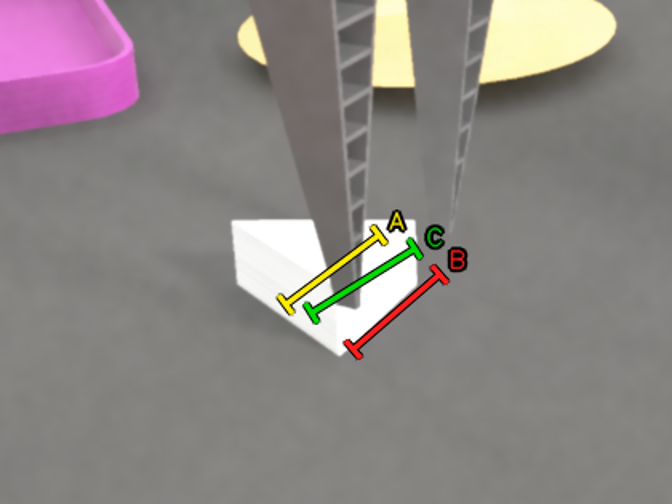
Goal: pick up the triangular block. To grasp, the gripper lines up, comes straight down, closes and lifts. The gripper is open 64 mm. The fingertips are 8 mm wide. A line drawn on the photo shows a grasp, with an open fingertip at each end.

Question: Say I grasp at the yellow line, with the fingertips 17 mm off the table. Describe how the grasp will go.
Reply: It's held firmly, and lifts cleanly.
